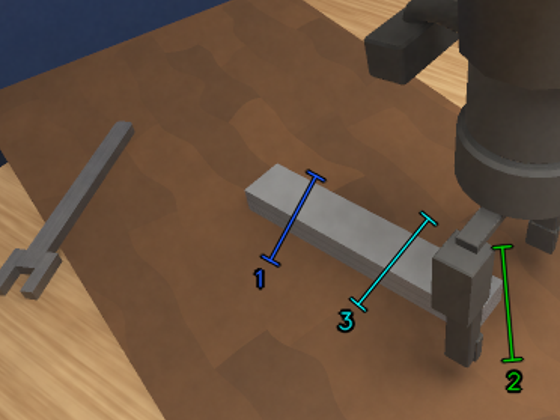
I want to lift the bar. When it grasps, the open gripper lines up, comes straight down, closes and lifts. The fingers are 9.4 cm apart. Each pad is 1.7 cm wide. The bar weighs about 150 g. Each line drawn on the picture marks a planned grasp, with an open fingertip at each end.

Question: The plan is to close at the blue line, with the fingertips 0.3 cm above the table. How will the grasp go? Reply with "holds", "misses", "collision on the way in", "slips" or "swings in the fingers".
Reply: swings in the fingers
